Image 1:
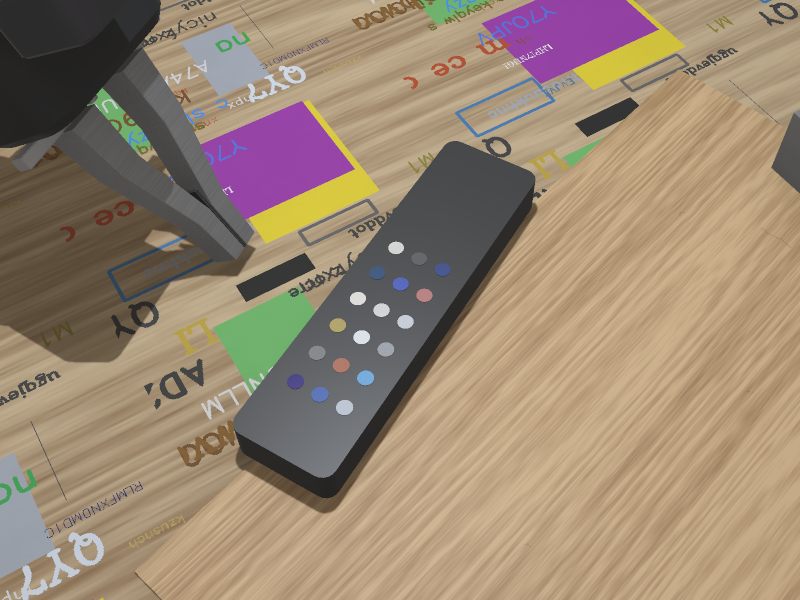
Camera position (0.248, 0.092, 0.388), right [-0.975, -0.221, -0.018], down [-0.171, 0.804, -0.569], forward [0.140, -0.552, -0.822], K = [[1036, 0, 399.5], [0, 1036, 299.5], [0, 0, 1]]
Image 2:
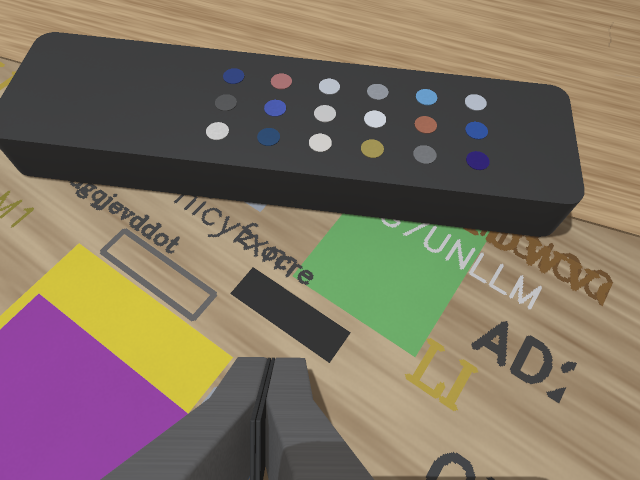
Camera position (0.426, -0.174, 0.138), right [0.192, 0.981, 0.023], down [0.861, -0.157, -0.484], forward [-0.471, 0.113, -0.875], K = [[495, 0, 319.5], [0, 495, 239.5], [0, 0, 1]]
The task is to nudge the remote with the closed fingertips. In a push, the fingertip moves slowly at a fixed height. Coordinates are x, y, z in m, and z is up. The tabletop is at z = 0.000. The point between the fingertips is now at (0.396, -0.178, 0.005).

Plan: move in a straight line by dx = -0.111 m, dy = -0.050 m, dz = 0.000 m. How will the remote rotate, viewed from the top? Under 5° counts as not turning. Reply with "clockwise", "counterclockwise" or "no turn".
clockwise

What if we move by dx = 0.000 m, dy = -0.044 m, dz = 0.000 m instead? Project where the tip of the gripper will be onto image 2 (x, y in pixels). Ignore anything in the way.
(98, 419)
